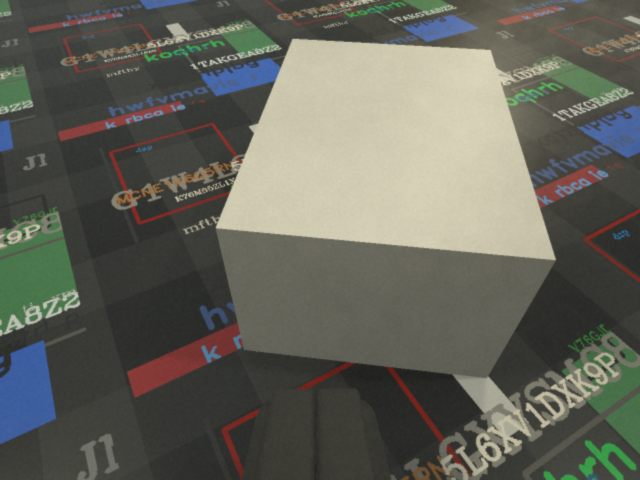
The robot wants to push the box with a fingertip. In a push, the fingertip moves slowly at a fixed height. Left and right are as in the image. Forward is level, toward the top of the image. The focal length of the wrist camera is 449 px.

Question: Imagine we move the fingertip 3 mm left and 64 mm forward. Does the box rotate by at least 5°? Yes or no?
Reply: Yes

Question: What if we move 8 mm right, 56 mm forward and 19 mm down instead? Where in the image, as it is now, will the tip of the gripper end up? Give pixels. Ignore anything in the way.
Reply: (340, 288)

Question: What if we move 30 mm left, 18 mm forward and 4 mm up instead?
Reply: (187, 359)

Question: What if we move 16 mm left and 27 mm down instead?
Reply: (254, 479)

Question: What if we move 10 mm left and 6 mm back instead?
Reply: (266, 473)
